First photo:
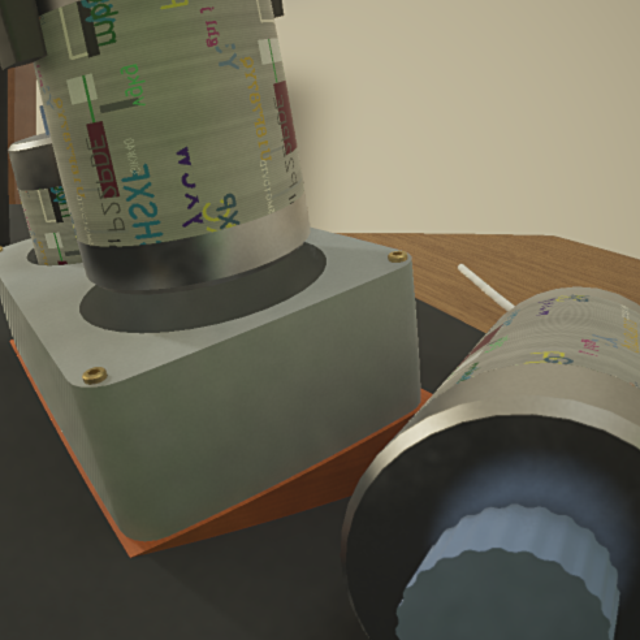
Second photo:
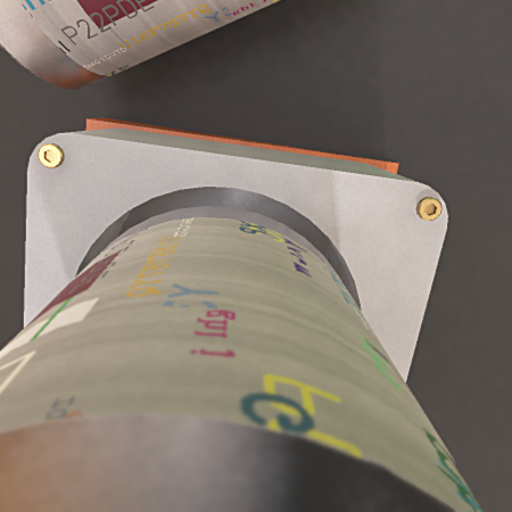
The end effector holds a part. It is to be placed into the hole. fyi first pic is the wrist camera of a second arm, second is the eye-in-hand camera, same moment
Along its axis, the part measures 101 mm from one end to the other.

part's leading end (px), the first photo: [198, 252]
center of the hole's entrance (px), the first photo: [201, 277]
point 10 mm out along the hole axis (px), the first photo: [194, 244]
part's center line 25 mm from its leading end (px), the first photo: [180, 166]
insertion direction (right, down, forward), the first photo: [0.19, 0.92, 0.34]
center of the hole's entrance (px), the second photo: [214, 332]
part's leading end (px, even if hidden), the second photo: [212, 342]
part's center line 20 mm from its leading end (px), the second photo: [206, 392]
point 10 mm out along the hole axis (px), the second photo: [211, 352]
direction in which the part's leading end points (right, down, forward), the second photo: [0.01, -0.26, 0.97]
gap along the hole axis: 7.9 mm
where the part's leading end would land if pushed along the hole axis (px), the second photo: [214, 327]
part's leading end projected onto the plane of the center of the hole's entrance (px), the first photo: [204, 278]
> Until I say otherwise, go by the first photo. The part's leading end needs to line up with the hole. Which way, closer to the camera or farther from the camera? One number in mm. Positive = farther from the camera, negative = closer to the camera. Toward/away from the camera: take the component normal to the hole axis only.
1.4
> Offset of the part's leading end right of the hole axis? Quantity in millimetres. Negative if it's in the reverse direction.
0.7
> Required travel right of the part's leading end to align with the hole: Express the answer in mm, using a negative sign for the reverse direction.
-0.7
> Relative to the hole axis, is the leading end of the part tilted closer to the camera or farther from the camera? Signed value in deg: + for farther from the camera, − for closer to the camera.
0
